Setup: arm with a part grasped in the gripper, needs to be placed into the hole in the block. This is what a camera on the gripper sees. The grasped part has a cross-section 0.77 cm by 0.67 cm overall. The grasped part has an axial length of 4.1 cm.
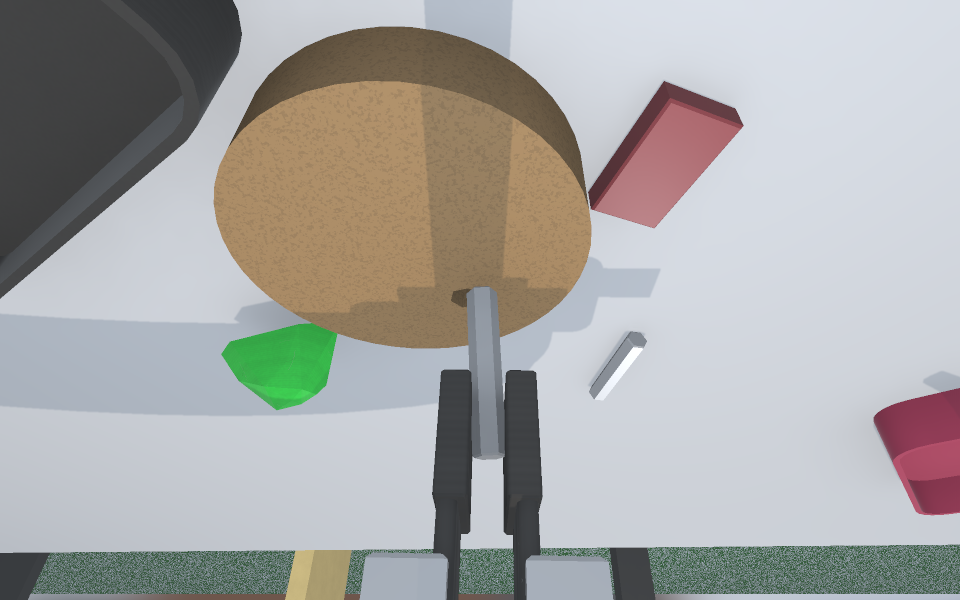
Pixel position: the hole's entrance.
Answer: [465, 298]

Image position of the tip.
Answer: [481, 291]

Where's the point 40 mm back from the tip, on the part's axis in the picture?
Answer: [489, 453]

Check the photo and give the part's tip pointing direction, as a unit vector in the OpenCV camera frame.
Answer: [-0.04, -0.90, 0.43]

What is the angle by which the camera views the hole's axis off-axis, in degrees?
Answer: 52°

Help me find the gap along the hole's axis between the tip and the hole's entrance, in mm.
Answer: 3.8 mm

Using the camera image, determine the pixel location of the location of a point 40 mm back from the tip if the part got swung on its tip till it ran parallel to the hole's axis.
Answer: [478, 441]

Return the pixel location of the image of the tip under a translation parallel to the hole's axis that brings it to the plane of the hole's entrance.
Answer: [481, 279]

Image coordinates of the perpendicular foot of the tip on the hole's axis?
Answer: [465, 309]

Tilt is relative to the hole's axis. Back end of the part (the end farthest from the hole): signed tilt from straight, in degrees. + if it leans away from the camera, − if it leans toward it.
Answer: 12°

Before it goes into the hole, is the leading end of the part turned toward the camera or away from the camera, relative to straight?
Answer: toward

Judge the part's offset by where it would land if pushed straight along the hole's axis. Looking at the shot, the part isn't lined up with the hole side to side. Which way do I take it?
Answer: Left

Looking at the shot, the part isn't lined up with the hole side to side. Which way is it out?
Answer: Right

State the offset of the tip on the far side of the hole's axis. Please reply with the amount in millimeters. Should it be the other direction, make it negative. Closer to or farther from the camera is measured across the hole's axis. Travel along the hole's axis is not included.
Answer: -7.8

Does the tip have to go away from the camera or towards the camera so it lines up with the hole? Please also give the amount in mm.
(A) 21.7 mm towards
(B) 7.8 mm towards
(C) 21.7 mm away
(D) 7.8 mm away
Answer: D

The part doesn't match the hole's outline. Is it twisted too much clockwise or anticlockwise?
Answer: clockwise

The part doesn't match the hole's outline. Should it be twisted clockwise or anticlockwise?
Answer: anticlockwise

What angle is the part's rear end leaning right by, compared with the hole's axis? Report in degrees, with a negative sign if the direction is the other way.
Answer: 4

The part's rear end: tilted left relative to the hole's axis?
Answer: no

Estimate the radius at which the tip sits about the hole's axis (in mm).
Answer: 8.8 mm
